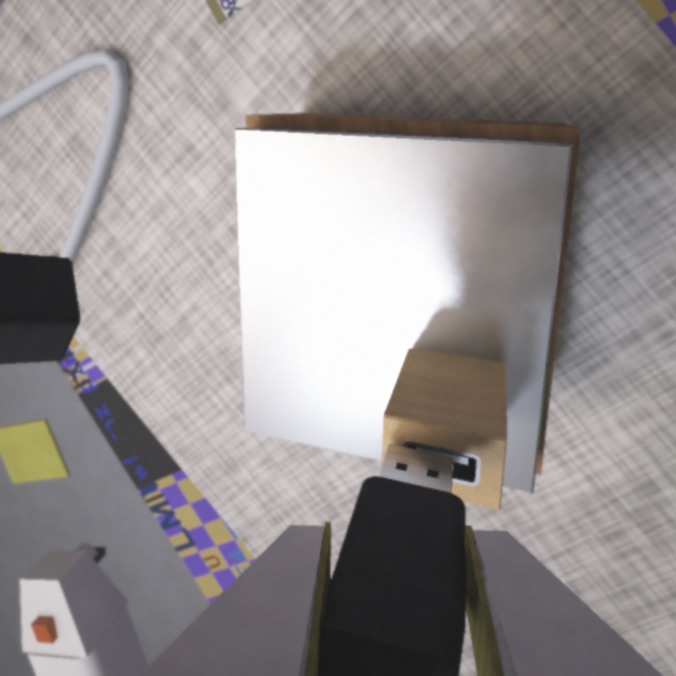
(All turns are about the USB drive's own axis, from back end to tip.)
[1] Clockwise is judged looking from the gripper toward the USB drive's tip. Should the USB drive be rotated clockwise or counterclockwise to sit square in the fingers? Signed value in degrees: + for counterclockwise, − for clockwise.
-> 4
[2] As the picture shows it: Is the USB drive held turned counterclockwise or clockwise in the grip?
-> clockwise
